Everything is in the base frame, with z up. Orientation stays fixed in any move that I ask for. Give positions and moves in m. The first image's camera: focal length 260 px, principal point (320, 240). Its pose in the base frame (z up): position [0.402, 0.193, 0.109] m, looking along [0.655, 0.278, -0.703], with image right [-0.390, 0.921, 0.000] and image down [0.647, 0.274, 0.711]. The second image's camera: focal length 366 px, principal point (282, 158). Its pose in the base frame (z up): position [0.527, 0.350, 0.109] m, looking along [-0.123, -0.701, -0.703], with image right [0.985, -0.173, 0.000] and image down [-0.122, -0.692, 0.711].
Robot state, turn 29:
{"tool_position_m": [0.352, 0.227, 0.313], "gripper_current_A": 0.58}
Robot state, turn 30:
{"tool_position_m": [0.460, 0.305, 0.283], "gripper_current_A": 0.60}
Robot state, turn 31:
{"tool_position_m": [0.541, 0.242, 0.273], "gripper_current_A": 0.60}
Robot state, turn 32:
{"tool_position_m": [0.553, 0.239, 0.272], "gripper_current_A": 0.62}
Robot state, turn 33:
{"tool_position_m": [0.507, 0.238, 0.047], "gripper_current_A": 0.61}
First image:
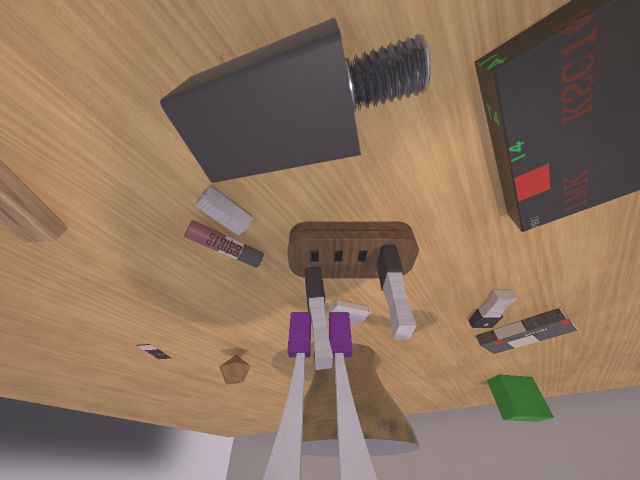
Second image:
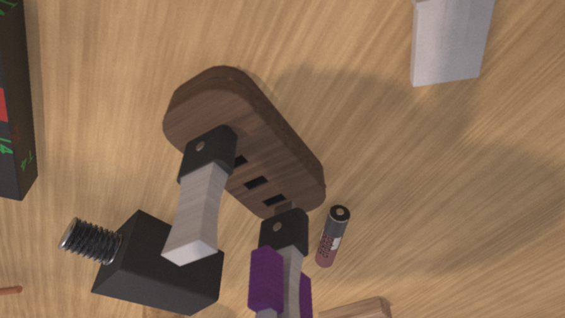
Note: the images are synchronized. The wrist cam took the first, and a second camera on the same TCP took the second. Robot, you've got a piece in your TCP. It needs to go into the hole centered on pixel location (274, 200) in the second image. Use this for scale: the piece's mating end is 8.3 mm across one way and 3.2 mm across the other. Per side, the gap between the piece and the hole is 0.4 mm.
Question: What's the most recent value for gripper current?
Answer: 0.61 A

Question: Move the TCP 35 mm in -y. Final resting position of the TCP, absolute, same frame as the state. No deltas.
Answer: [0.507, 0.203, 0.047]
